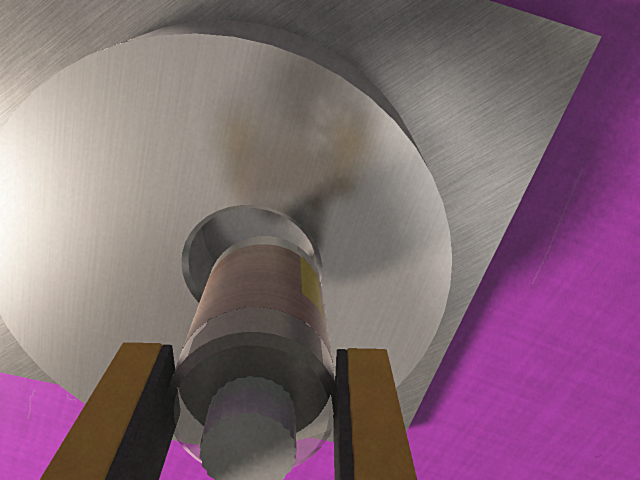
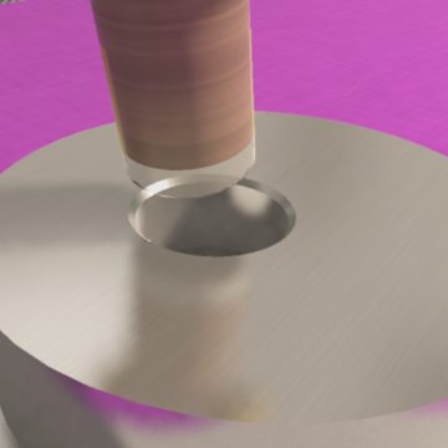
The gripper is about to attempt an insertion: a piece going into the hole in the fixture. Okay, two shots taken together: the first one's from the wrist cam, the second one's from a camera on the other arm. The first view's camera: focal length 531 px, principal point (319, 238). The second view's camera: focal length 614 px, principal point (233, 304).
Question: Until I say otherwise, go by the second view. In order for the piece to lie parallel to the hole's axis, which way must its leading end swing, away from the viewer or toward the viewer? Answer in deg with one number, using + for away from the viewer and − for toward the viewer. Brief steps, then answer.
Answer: Leading end at (191, 165)
30 mm back along its center line: (178, 61)
If it were straight, that would be at (191, 56)
The difference has a component of 4.2 px toward the viewer
At about 1.16 px/mm, that's 4.2 / 1.16 = 3.6 mm
Its back end leans asin(3.6 / 30) = 7° that way, so its leading end points away from the viewer
Answer: -7
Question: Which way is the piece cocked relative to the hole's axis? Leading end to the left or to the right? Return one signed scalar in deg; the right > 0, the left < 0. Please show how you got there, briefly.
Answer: Leading end at (191, 165)
30 mm back along its center line: (178, 61)
If it were straight, that would be at (191, 56)
The difference has a component of 12.9 px to the left
At about 3.96 px/mm, that's 12.9 / 3.96 = 3.3 mm
Its back end leans asin(3.3 / 30) = 6° that way, so its leading end points to the right
Answer: 6
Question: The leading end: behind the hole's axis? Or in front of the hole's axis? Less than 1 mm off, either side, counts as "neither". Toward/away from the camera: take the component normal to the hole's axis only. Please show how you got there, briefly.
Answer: The second view: leading end at (191, 165), hole at (212, 210)
The first view: leading end at (265, 286), hole at (252, 269)
Let g be the gap along the axis, d the offset away from the second view's camera, and s the offset to the right in the second view
s ≈ -6.5 mm
In the second view it looks 12.7 mm out along the axis: 0.88 g + 0.48 d + 0.01 s = 12.7
In the first view it looks 5.7 mm across the axis (right is positive): 0.56 d - 0.83 s = 5.7
Solving: g = 14.2 mm, d = 0.5 mm
Answer: neither
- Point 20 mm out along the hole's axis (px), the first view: (244, 300)
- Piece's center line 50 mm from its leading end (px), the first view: (256, 369)
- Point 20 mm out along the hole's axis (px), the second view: (214, 147)
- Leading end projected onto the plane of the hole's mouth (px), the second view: (190, 209)
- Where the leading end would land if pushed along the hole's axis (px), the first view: (269, 265)
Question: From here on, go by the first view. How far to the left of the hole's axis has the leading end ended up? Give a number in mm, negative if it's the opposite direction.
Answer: -5.7
